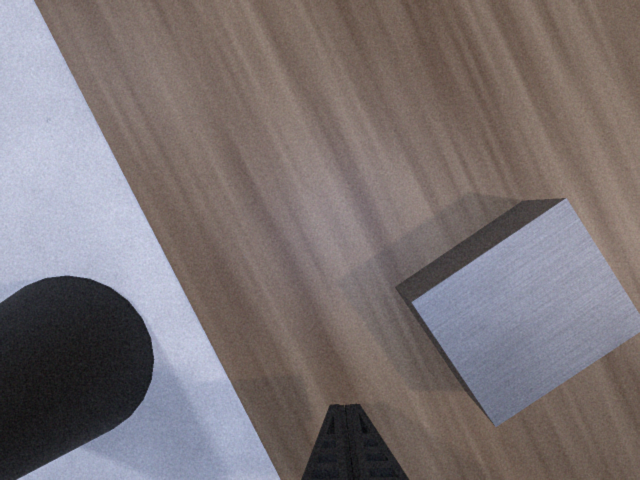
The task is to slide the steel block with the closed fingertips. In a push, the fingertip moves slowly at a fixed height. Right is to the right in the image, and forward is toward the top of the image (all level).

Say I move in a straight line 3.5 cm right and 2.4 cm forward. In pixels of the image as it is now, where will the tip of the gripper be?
(464, 344)

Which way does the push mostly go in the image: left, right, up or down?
right

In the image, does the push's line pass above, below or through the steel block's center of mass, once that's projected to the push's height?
Through it

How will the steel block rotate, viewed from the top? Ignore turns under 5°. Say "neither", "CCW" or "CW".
neither
